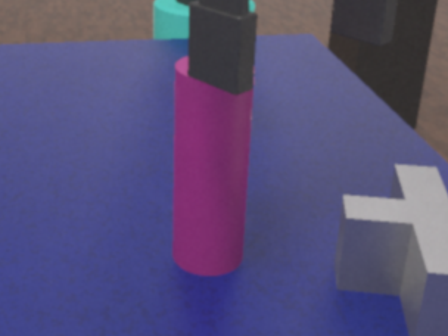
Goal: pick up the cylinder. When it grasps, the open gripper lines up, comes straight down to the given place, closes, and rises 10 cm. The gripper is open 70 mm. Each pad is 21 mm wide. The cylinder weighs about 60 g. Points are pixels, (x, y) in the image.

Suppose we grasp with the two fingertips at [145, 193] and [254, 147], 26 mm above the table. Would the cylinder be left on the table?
Yes.
